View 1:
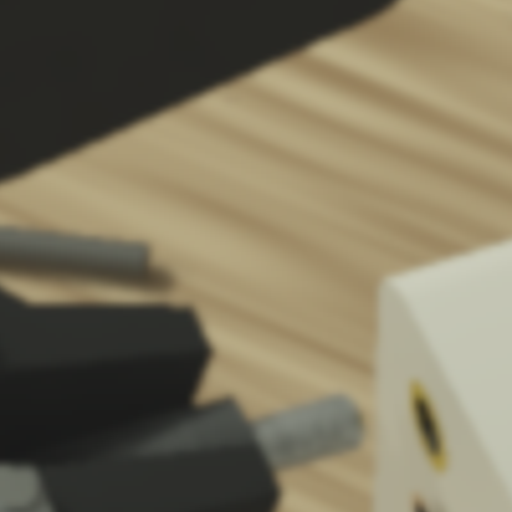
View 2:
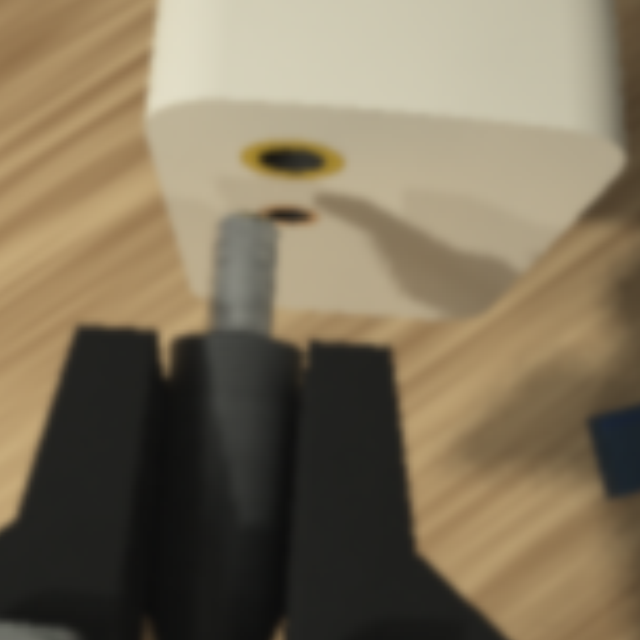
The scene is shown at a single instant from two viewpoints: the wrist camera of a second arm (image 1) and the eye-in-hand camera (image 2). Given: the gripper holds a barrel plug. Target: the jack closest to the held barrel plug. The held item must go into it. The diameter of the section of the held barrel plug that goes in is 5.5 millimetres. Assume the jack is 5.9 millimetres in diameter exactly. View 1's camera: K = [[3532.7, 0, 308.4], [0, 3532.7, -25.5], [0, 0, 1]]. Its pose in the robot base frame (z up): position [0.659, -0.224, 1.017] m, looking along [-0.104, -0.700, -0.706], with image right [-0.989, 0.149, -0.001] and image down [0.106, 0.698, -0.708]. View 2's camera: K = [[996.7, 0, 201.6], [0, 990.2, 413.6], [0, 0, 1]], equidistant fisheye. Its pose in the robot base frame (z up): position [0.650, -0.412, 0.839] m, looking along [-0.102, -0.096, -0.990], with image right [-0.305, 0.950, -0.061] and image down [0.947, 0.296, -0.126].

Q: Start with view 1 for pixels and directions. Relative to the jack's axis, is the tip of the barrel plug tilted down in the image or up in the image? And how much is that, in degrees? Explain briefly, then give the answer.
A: Tip at [357, 418]
10 mm back along its center line: [255, 449]
If it were straight, that would be at [255, 450]
The difference has a component of 1.5 px up in the image
At about 11.12 px/mm, that's 1.5 / 11.12 = 0.1 mm
Its rear end leans asin(0.1 / 10) = 1° that way, so its tip points down in the image
Answer: 1° down
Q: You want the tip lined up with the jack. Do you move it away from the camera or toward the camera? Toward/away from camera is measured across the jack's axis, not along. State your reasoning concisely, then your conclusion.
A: View 1: tip at [357, 418], jack at [428, 426]
View 2: tip at [246, 219], jack at [292, 160]
Let g be the gap along the axis, d the offset away from view 1's camera, and s the offset downward in view 1
s ≈ -2.7 mm
In view 1 it looks 5.9 mm out along the axis: 0.97 g + 0.26 d = 5.9
In view 2 it looks -3.4 mm across the axis (right is positive): -0.58 d + 0.81 s = -3.4
Solving: g = 5.5 mm, d = 2.1 mm
Answer: toward
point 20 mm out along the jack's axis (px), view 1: [222, 492]
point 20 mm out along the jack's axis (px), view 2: [276, 393]
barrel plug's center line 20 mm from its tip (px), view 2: [227, 458]
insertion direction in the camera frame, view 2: [0.08, -0.99, 0.12]
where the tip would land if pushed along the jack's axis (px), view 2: [251, 158]
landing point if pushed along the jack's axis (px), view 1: [413, 400]
